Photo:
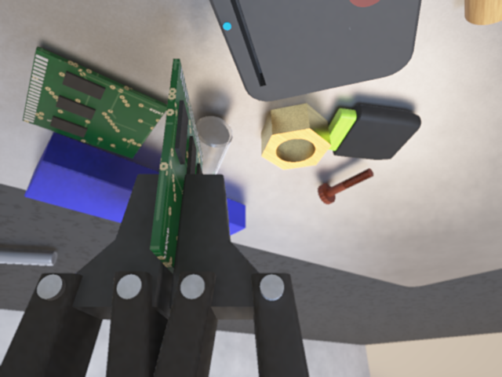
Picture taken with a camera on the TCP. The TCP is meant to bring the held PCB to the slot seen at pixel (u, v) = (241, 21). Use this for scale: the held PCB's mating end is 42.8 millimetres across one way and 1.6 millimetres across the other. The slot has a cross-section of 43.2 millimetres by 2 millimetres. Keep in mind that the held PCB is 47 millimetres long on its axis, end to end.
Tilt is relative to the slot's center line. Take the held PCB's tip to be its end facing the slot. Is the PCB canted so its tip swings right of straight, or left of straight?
Left

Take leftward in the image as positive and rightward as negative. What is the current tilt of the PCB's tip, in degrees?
1.6°

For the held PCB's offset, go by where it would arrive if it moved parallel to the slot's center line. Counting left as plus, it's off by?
11.5 mm

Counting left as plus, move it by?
-11.5 mm

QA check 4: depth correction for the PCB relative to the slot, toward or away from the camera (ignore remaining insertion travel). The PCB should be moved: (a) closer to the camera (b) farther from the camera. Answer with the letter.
a

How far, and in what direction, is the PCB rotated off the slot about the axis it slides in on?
16.2 degrees clockwise

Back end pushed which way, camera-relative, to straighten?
Toward the camera.

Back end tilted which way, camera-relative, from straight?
Away from the camera.
